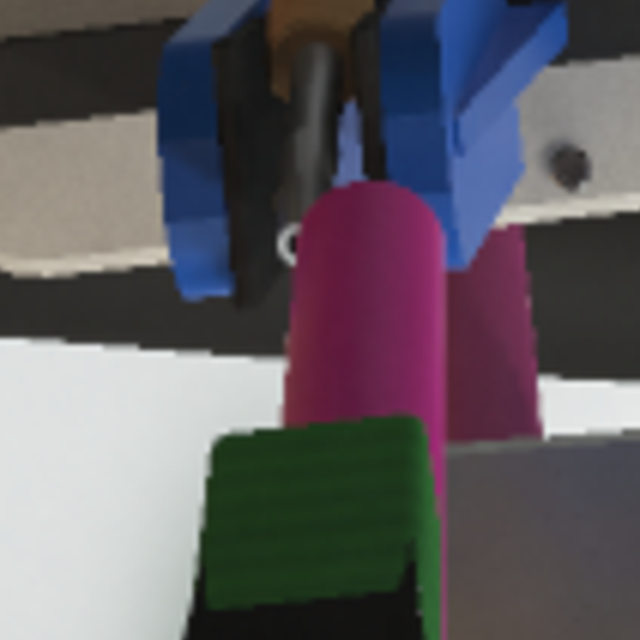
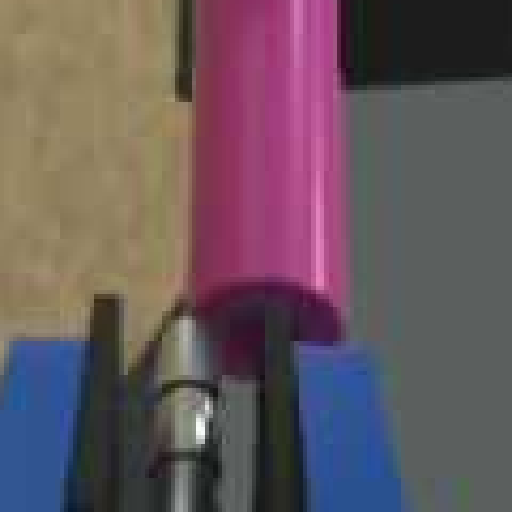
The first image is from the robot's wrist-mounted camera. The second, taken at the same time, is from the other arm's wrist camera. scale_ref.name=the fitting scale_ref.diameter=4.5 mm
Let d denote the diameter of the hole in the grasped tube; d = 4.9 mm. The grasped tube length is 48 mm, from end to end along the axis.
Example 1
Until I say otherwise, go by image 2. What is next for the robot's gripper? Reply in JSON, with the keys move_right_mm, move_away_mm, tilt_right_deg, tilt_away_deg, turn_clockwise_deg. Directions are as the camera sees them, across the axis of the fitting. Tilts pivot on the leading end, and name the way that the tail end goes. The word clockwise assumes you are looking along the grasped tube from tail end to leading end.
{"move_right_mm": -4.8, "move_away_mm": 0.1, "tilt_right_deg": 0, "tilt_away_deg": 0, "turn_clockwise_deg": 0}
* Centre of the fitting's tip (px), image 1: [302, 245]
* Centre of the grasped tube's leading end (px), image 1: [369, 241]
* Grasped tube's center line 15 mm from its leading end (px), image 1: [364, 381]
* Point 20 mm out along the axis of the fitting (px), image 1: [286, 438]
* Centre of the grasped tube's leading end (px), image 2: [264, 334]
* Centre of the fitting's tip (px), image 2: [190, 336]
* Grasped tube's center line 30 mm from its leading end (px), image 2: [265, 24]
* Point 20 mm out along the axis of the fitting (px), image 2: [196, 121]
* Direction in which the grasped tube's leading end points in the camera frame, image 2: [-0.04, 0.74, -0.67]
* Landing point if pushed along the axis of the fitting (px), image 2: [264, 336]
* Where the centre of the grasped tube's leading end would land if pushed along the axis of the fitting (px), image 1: [370, 240]
